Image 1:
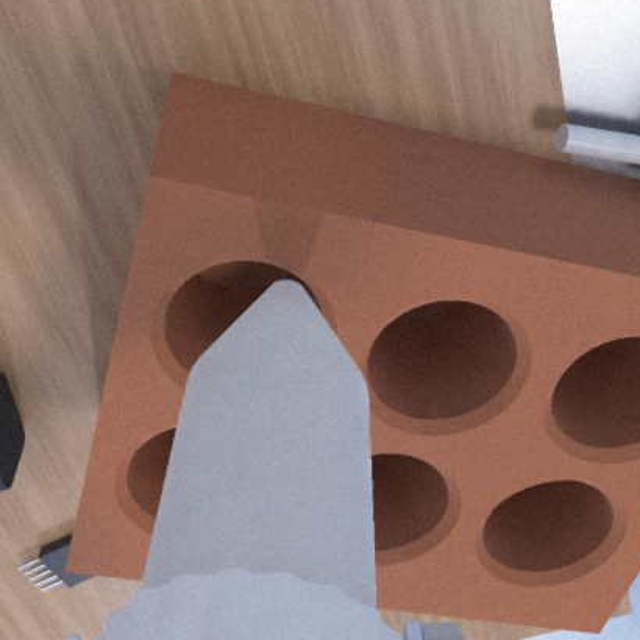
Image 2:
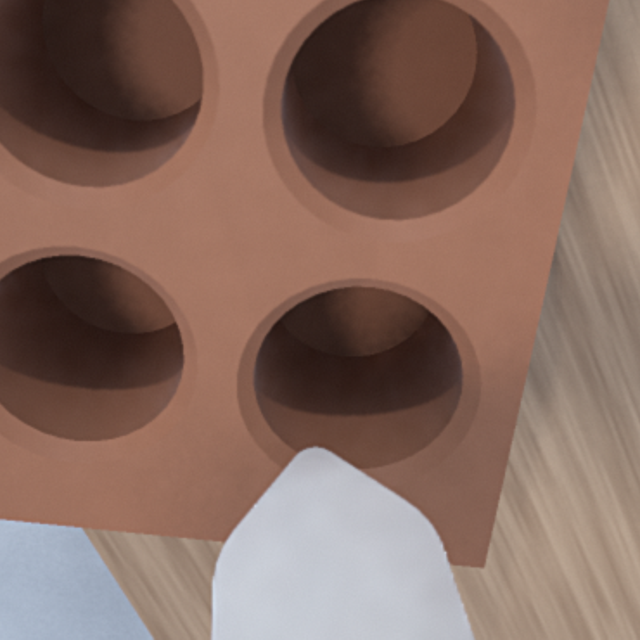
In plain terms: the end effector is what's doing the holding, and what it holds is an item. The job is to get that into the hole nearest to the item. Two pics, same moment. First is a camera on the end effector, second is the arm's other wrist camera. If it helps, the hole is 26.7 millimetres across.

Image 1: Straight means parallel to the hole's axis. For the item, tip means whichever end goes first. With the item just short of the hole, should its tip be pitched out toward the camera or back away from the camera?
Back away from the camera
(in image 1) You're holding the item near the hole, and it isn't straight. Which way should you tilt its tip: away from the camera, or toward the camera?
away
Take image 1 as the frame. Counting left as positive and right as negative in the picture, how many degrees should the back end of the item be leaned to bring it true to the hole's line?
-6°
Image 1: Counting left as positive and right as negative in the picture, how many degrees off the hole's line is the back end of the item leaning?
6°
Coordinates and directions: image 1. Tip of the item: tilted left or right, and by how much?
Right by 6°
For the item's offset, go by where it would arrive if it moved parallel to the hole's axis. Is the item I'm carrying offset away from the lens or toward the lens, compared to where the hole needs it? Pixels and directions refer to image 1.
It's offset toward the lens.
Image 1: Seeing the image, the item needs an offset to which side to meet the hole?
The left
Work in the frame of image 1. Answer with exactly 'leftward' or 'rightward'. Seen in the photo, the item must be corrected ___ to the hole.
leftward
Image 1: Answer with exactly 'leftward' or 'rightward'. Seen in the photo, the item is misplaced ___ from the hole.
rightward
